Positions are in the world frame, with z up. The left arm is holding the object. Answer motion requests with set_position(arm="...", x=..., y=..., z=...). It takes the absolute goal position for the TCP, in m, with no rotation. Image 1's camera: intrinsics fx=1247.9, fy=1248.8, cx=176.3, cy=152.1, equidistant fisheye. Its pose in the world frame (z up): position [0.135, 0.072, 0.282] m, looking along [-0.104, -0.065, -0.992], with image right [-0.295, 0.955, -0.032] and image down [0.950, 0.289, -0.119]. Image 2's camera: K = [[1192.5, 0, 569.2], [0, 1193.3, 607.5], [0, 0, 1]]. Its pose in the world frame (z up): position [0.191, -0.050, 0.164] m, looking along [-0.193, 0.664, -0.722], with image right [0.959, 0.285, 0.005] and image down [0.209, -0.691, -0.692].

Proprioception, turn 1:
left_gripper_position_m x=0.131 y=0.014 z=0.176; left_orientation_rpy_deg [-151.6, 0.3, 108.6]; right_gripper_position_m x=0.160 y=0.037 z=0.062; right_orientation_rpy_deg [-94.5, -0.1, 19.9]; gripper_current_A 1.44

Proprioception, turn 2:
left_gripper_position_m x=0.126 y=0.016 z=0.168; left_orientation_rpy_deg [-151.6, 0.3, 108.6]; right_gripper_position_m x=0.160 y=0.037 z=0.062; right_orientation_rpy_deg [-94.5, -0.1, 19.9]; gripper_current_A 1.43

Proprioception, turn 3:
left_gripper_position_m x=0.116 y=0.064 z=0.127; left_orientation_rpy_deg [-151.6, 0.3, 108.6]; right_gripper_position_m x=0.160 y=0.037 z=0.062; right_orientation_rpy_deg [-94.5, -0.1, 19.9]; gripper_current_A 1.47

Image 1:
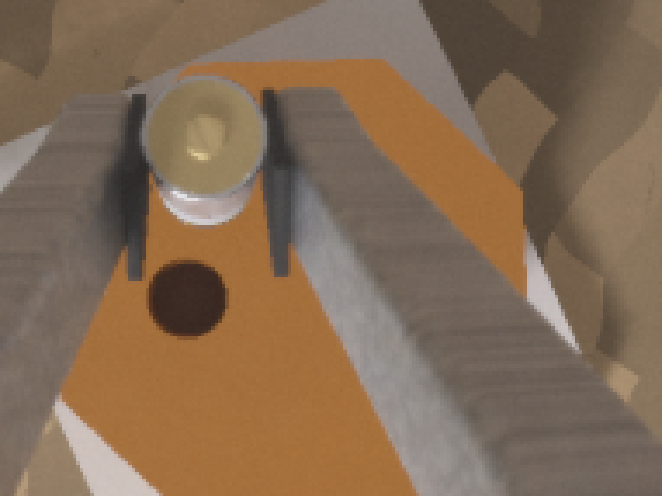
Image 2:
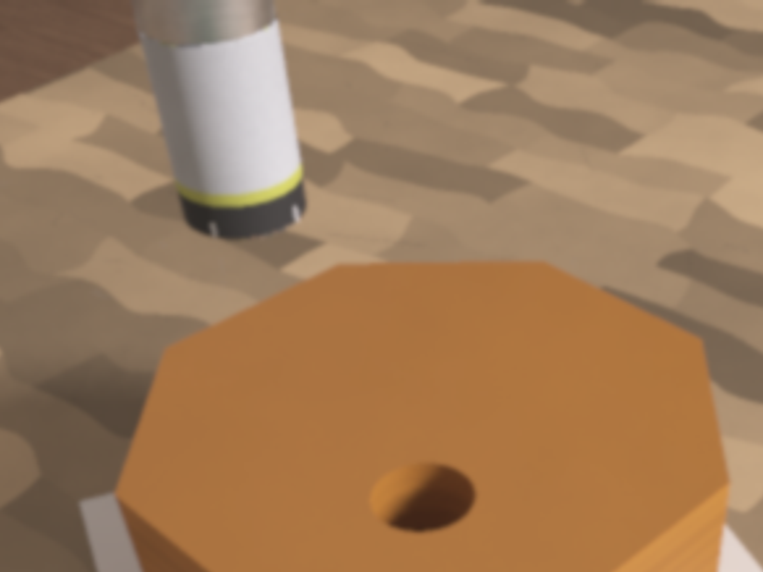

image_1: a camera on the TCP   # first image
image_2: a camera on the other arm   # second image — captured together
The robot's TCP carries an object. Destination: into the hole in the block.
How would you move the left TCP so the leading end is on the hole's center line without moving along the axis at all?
set_position(arm="left", x=0.134, y=0.066, z=0.127)

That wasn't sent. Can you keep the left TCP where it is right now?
set_position(arm="left", x=0.116, y=0.064, z=0.127)
